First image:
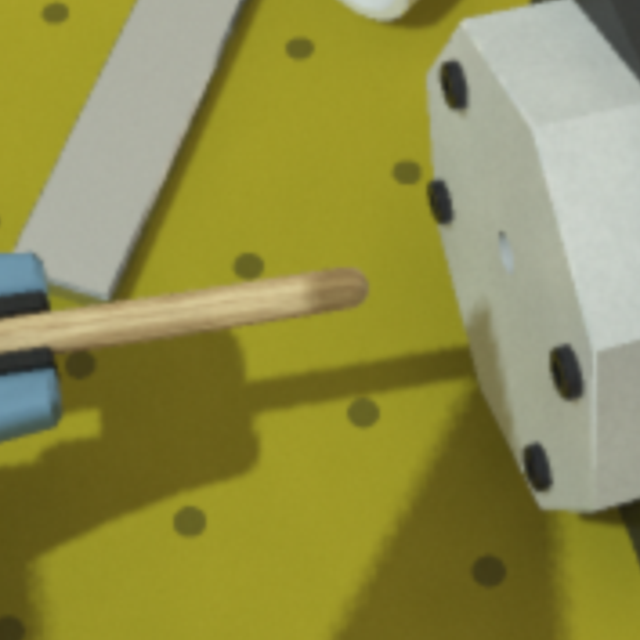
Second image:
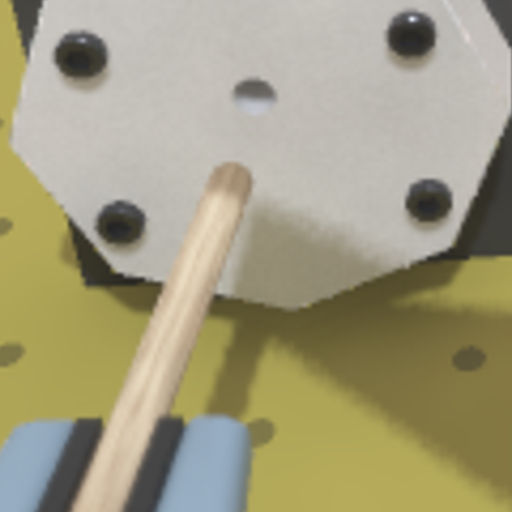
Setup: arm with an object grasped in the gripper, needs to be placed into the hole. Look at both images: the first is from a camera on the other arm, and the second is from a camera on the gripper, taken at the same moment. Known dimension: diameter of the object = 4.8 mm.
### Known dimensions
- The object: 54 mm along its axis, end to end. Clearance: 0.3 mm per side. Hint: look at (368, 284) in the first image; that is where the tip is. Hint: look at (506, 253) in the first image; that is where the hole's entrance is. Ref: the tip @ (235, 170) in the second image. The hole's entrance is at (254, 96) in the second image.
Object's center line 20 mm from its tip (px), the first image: (192, 312)
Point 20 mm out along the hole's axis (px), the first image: (340, 293)
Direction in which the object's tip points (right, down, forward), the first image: [0.98, -0.15, 0.11]
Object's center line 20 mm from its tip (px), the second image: (185, 299)
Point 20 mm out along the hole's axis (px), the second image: (226, 203)
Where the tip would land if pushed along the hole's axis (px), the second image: (258, 81)
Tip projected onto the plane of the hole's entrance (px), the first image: (510, 249)
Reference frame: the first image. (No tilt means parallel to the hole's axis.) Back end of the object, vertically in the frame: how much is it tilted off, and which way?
4°, up
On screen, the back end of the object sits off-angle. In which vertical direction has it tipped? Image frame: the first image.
Up
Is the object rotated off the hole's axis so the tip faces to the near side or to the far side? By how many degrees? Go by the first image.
2 deg to the near side
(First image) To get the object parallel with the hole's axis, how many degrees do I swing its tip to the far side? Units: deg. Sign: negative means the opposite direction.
2
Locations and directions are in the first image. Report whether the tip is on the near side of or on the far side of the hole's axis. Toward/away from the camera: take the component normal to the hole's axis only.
Near side
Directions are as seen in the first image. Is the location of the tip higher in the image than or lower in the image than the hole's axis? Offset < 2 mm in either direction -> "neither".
neither
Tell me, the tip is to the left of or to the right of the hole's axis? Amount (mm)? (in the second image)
0 mm
